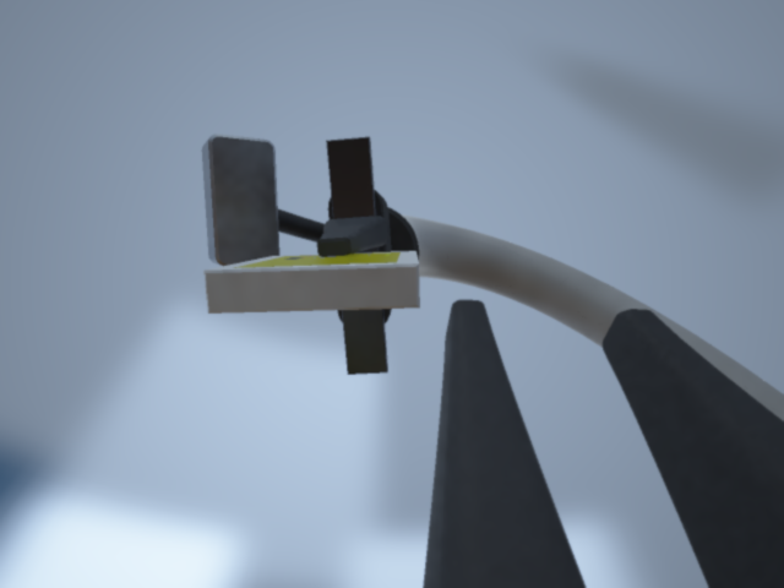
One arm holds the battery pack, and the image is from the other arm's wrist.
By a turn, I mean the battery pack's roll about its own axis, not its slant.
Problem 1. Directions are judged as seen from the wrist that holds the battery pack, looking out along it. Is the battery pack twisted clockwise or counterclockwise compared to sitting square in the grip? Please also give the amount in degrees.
2° counterclockwise
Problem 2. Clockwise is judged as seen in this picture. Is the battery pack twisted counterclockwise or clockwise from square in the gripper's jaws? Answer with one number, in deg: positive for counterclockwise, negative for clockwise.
-2
